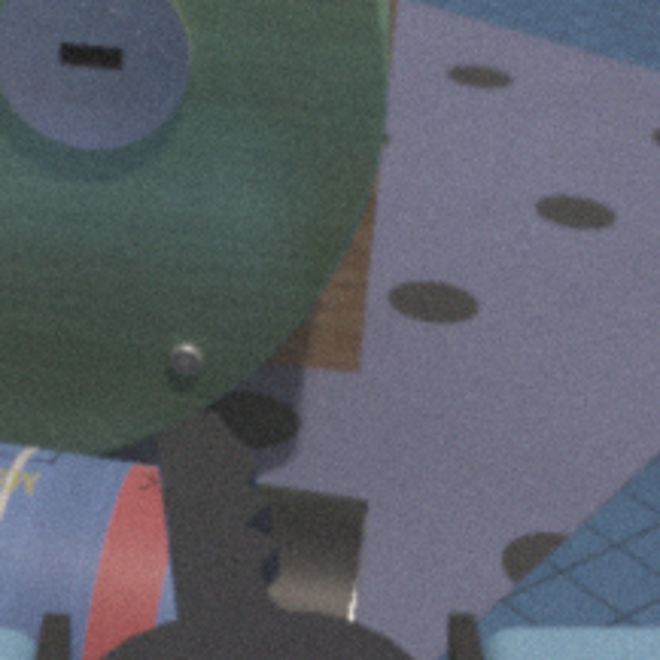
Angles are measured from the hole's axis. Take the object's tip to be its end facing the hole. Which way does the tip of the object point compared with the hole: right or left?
Left
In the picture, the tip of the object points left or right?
left
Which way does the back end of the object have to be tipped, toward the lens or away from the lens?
Away from the lens
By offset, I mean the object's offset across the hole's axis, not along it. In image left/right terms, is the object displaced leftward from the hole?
No
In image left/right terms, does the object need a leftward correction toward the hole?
Yes
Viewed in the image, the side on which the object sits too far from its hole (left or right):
Right
